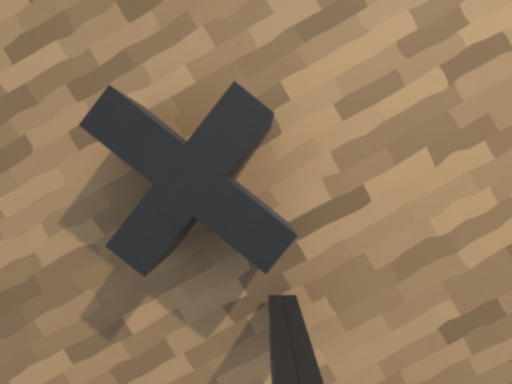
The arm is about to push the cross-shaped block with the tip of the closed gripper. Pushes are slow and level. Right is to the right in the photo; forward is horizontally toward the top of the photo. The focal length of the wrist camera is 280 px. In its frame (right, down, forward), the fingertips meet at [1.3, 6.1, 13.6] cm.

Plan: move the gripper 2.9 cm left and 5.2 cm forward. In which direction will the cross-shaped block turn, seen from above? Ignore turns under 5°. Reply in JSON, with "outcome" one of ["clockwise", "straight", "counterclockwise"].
{"outcome": "counterclockwise"}

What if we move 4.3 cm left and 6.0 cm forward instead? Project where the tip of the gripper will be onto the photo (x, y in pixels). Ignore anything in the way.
[191, 192]

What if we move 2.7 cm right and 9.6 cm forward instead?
[341, 116]
